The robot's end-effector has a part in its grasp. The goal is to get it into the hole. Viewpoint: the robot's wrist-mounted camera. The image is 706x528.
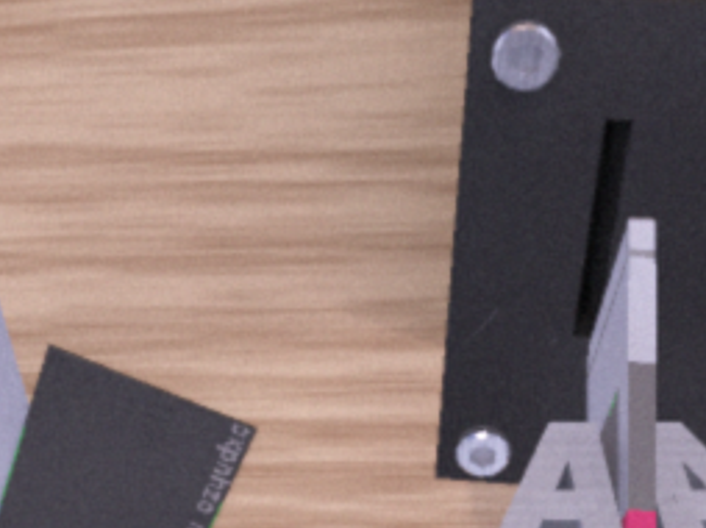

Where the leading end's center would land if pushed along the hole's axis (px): (606,210)
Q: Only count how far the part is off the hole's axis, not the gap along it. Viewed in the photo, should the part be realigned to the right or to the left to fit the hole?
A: Left
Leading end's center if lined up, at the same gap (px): (611,316)
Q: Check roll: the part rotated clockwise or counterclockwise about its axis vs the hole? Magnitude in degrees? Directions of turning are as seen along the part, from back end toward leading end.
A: Counterclockwise, 1°
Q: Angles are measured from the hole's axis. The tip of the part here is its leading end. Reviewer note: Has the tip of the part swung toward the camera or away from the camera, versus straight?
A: The tip has swung 33° toward the camera.
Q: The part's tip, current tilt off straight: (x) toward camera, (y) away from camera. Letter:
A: x
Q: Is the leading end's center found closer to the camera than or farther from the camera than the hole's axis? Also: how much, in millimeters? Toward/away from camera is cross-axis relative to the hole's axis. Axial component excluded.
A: Closer, 3 mm
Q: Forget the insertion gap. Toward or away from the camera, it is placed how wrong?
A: Too much toward the camera
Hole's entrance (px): (600,236)
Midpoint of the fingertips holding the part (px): (605,469)
